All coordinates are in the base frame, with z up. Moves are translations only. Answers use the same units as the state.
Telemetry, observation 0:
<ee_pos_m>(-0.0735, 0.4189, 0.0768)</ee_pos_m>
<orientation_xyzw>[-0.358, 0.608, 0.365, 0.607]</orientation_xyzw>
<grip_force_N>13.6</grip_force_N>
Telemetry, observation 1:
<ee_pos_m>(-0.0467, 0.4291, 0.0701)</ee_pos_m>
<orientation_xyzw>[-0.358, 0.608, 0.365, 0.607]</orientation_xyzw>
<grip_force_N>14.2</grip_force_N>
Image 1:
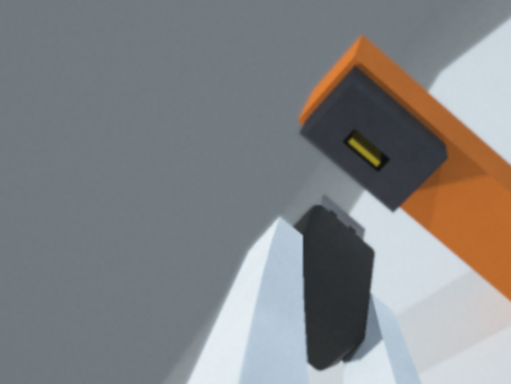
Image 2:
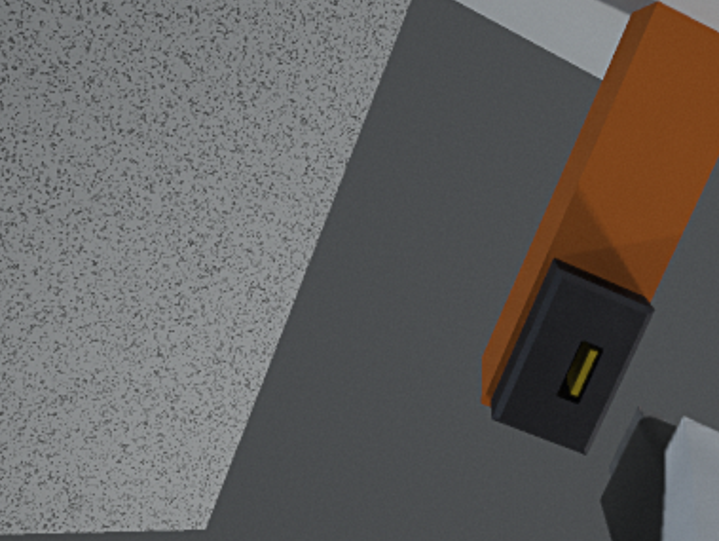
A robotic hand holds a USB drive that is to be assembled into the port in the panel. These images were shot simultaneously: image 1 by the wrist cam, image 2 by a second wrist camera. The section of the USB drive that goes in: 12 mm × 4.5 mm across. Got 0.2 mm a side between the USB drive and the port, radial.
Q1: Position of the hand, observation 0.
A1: (-0.0735, 0.4189, 0.0768)

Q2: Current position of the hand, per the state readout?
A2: (-0.0467, 0.4291, 0.0701)

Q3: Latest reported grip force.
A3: 14.2 N

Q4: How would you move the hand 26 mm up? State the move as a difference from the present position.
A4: (0.0000, 0.0000, 0.0260)
